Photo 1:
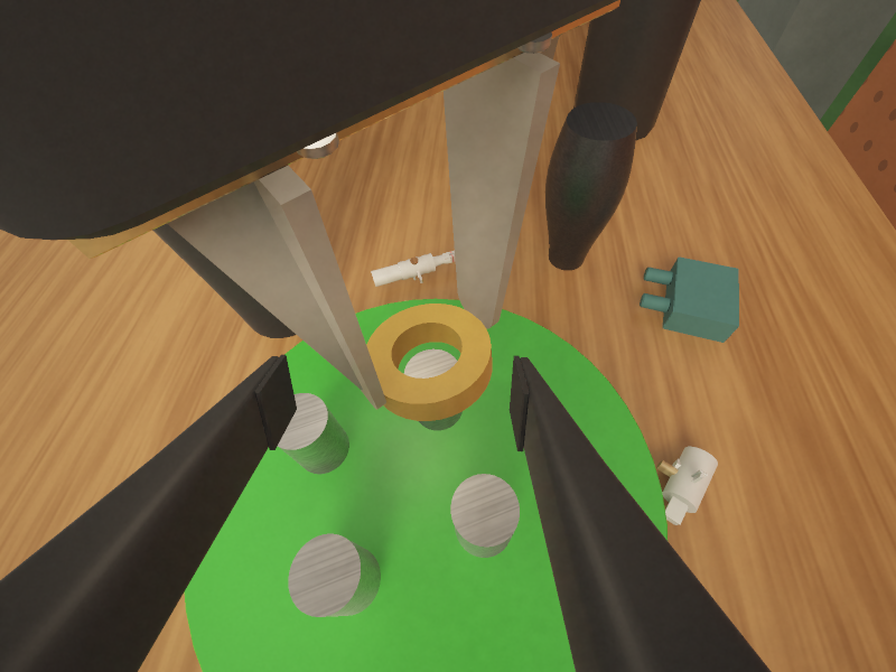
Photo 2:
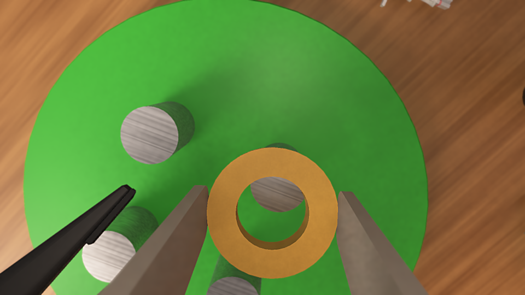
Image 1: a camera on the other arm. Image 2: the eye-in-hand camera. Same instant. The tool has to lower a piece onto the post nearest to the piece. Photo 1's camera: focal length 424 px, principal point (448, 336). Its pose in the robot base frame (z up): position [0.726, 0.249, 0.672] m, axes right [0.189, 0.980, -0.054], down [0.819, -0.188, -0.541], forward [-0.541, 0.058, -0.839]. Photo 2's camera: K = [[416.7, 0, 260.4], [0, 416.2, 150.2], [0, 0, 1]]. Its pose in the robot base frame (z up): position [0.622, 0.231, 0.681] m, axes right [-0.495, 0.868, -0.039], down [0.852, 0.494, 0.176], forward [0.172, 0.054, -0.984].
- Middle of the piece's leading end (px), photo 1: (431, 367)
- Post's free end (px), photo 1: (432, 373)
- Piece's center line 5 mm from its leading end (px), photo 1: (428, 358)
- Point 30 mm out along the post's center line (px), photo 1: (423, 326)
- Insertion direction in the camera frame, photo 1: [0.05, 0.54, 0.84]
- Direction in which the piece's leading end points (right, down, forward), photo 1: [0.12, 0.65, 0.75]
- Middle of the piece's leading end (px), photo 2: (271, 208)
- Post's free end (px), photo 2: (279, 184)
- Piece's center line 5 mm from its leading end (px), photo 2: (272, 210)
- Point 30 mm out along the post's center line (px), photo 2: (279, 211)
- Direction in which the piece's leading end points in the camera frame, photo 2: [0.00, -0.02, 1.00]
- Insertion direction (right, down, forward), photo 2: [0.04, -0.18, 0.98]
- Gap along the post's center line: 13.3 mm
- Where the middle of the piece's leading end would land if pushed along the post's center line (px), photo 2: (272, 196)
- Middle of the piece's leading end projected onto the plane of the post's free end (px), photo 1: (434, 386)

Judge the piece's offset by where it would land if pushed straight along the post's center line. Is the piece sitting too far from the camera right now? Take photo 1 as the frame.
No

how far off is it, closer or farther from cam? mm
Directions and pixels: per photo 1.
closer, 5.0 mm

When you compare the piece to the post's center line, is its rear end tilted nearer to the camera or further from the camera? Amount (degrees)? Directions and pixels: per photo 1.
9° further

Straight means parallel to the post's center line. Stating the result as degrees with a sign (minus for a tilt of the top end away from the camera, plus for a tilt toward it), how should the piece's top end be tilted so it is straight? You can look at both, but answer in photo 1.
+9°

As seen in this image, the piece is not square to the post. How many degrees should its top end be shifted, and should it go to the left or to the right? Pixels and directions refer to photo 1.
2 degrees, to the right

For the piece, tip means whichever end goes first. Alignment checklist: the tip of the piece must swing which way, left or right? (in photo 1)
left

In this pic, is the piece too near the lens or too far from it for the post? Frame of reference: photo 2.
Too far

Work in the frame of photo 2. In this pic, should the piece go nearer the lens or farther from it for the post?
Nearer

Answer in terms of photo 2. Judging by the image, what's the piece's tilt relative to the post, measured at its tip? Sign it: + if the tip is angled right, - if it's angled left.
-2°

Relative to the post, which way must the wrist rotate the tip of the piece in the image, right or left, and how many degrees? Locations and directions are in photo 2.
Right, 2 degrees
